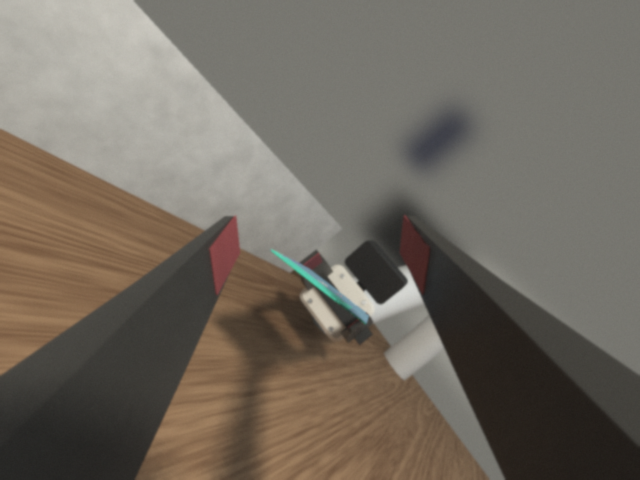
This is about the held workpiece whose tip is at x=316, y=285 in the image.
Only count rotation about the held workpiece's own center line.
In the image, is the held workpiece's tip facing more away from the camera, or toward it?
Toward
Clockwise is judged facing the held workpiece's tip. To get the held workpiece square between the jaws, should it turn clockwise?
Yes
